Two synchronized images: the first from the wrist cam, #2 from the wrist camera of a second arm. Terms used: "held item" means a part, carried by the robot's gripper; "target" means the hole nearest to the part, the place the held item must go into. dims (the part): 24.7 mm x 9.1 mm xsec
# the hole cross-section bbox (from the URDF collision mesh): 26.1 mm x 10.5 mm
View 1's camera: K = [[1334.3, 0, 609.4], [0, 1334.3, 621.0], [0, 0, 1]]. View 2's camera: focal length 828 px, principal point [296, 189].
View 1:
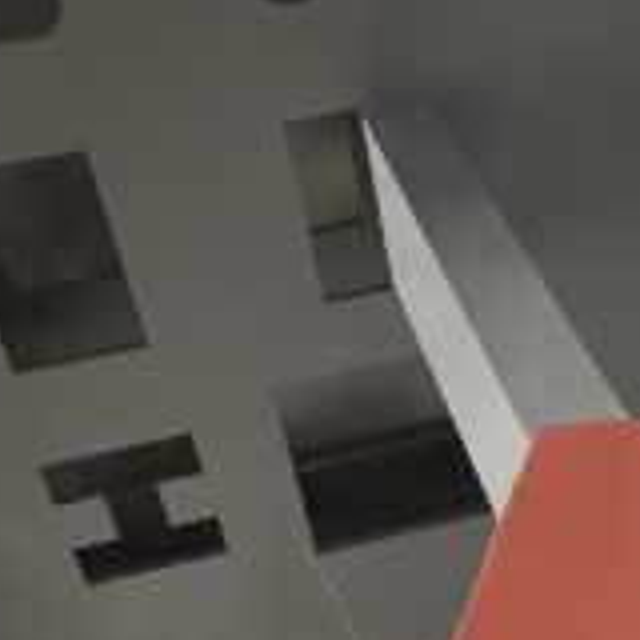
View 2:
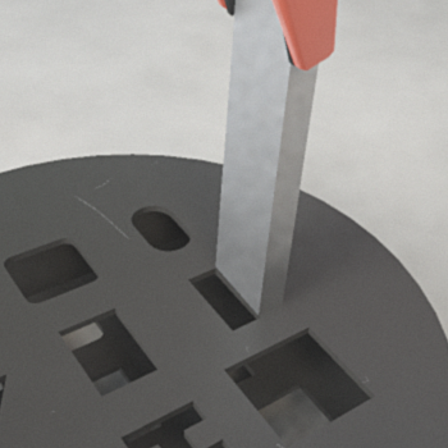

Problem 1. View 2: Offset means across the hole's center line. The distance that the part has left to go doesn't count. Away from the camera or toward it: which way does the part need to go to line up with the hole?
toward
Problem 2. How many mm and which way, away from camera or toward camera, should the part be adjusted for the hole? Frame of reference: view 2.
6 mm toward the camera.
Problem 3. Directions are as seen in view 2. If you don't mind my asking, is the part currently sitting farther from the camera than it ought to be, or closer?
farther
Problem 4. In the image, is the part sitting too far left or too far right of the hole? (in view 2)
Right
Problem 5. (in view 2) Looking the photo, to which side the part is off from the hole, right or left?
Right
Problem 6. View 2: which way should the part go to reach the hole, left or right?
left
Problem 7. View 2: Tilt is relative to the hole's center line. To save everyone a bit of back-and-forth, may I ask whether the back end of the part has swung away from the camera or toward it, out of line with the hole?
Toward
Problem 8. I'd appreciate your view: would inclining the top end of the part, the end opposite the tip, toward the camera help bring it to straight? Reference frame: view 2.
No
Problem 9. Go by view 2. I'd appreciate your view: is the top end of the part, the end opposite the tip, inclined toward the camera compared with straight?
Yes
